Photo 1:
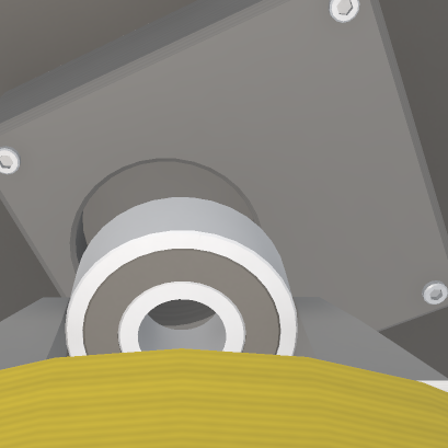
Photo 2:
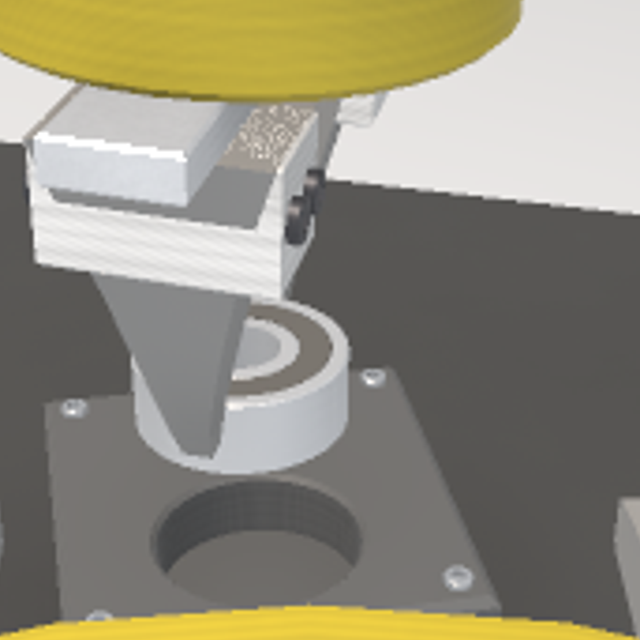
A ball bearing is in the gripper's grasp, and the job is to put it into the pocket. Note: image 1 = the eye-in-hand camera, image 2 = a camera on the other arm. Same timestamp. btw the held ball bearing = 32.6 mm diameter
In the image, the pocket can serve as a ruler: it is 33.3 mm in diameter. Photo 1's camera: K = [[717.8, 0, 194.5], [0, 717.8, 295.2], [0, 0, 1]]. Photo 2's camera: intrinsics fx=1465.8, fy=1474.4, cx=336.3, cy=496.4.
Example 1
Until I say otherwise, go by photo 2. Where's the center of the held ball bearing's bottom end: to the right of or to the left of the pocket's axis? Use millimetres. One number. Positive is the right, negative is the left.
-2.0
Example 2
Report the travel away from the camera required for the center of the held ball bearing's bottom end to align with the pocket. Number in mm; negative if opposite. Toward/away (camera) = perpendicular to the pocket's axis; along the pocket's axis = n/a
-3.3
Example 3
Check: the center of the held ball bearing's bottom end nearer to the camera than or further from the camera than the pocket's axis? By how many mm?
3.3 mm further
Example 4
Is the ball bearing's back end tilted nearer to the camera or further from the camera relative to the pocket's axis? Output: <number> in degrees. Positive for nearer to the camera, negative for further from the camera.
0
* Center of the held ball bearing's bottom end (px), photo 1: x=181, y=296
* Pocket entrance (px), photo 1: x=167, y=251
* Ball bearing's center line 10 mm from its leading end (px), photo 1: x=181, y=331
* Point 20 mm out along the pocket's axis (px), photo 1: x=164, y=307
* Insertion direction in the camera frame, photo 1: [-0.02, -0.50, 0.87]
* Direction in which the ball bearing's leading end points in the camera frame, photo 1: [-0.02, -0.50, 0.87]
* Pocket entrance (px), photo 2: x=259, y=536
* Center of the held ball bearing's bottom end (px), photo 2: x=242, y=412
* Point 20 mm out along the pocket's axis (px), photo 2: x=256, y=432
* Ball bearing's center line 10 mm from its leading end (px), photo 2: x=240, y=356
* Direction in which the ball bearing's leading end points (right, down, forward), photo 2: [-0.01, 0.81, 0.59]
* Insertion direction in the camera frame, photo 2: [-0.01, 0.80, 0.59]
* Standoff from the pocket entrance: 21.4 mm
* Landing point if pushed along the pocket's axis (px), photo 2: x=246, y=523
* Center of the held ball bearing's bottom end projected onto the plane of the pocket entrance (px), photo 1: x=181, y=236
